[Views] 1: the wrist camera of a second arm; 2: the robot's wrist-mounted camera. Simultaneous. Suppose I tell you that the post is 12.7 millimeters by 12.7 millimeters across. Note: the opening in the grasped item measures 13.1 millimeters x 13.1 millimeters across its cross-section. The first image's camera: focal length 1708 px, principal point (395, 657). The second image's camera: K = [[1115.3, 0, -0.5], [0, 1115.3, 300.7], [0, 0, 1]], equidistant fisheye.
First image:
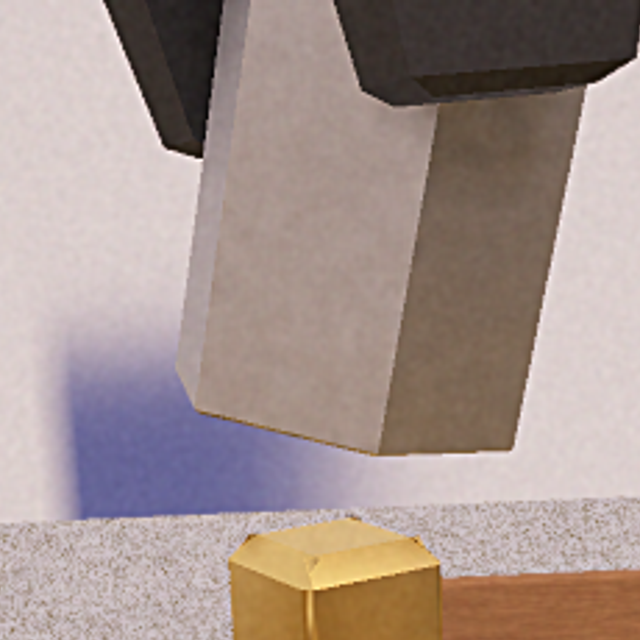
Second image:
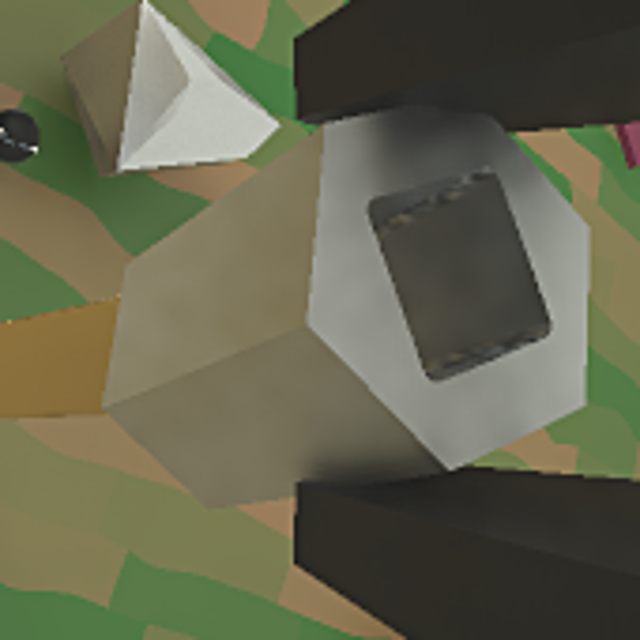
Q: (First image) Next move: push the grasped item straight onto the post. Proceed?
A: No. Tilt the grasped item's rear end 11.5 degrees left and 2.2 degrees away from the camera, pivoting on its leading end. Twist it 8.7 degrees clockwise, as seen from its rear end. Move the grasped item 1 mm left and 3 mm towards the camera. Then push it straight on.
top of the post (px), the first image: (332, 535)
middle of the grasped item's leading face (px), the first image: (339, 411)
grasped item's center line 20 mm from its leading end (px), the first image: (383, 150)
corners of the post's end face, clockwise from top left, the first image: (241, 534), (352, 514), (425, 537), (310, 560)
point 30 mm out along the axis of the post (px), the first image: (316, 135)
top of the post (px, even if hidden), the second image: (192, 346)
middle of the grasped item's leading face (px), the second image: (228, 366)
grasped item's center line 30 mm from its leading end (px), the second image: (407, 293)
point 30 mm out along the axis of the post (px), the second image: (394, 318)
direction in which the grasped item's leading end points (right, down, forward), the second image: [-0.27, 0.23, 0.93]
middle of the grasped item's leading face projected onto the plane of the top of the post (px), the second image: (175, 372)
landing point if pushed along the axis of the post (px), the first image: (344, 525)
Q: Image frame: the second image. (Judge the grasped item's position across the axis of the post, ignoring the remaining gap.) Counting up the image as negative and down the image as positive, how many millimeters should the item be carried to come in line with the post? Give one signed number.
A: -2 mm
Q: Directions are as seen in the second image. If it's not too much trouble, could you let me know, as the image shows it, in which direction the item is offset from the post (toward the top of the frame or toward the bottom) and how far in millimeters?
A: Toward the bottom of the frame, 2 mm
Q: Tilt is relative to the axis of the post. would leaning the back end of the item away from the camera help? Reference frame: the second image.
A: yes
